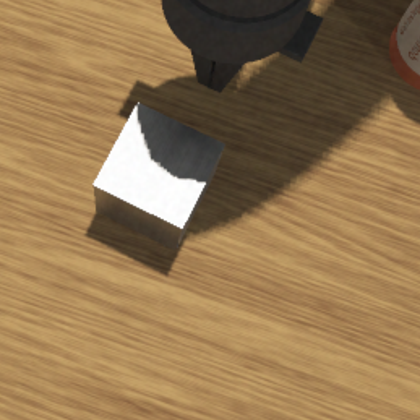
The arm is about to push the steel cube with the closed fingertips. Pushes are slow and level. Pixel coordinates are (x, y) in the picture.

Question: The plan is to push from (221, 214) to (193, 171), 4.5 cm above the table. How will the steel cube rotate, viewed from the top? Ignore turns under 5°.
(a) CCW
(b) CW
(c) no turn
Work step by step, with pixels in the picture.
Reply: In the picture, it goes mostly up.
The center of mass is at (157, 179). Projected to the push's height, it's at (159, 169).
The push's line passes right of the center of mass.
Pushing up, right of the center of mass, turns it counterclockwise.
Answer: a
